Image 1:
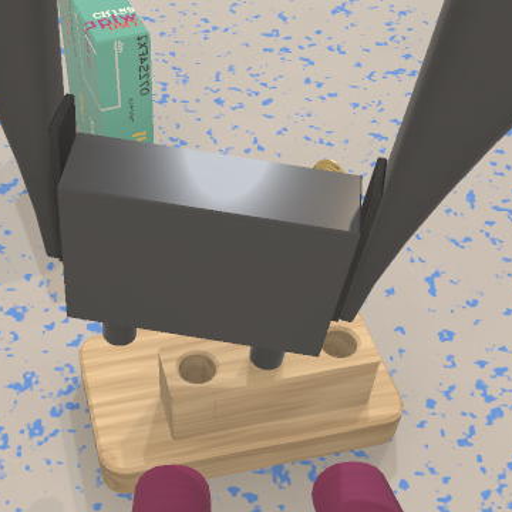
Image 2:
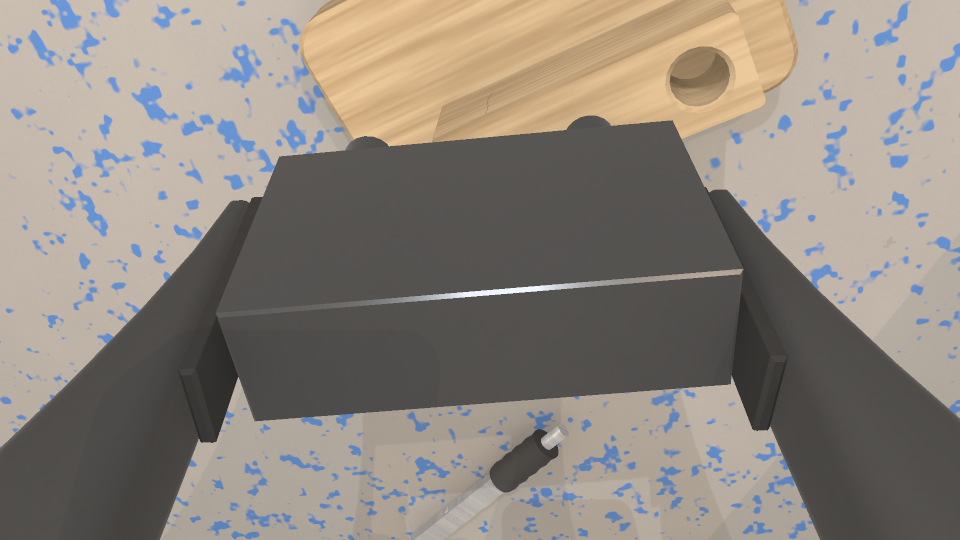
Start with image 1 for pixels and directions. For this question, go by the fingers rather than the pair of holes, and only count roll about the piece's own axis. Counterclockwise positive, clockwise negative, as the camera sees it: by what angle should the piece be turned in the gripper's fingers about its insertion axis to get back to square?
-4°

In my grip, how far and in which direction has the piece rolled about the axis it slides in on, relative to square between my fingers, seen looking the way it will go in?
4° counterclockwise

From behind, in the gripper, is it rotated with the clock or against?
against

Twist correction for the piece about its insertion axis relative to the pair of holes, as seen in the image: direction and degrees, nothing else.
counterclockwise 21°

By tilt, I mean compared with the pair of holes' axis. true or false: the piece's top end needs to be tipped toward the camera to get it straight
false

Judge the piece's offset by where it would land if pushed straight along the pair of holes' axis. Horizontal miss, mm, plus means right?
-18.9 mm

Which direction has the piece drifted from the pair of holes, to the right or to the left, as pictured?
It has drifted to the left.

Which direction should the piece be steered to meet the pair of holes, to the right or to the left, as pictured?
It should be steered to the right.

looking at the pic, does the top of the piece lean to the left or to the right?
right

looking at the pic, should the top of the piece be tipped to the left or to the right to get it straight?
left
